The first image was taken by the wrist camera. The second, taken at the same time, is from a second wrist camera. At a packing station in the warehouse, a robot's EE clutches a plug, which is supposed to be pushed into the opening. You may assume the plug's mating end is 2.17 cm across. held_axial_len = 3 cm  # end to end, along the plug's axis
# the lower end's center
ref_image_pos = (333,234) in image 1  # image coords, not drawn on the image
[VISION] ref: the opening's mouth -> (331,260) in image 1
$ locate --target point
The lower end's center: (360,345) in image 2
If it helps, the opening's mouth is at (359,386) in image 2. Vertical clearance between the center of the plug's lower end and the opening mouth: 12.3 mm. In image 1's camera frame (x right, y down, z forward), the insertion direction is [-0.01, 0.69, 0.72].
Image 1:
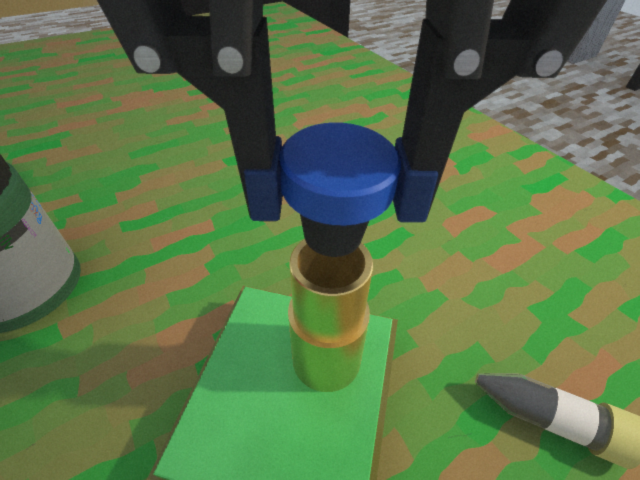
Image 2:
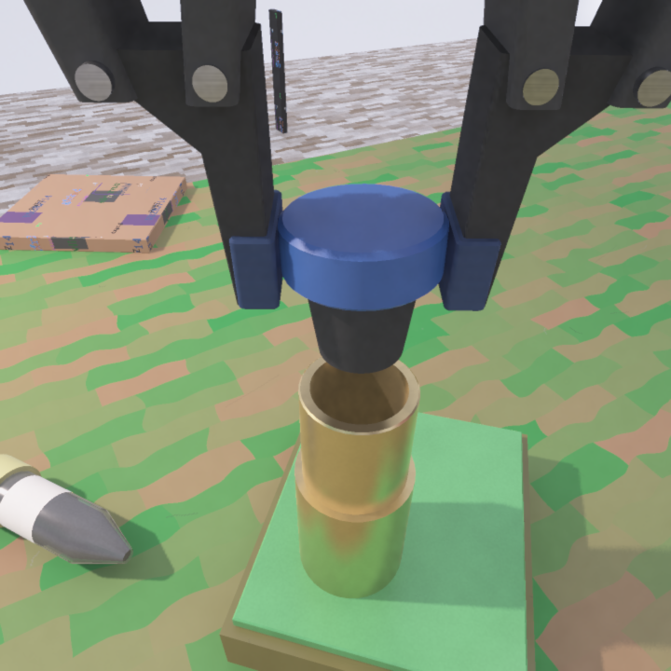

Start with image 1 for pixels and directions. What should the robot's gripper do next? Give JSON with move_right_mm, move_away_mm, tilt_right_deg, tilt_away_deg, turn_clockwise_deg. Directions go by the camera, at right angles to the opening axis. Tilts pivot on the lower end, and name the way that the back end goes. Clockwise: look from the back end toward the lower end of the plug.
{"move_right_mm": -0.1, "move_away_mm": -0.1, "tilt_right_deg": -2, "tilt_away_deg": 2, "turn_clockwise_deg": 0}
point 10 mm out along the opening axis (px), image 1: (332,239)
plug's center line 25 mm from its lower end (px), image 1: (339,168)
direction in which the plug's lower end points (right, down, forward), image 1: [-0.04, 0.67, 0.74]
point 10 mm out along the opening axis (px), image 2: (361,353)
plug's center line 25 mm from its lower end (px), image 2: (362,238)
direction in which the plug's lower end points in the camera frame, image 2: [0.02, 0.79, 0.61]
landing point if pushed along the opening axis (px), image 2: (358,387)
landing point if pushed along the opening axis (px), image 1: (331,260)
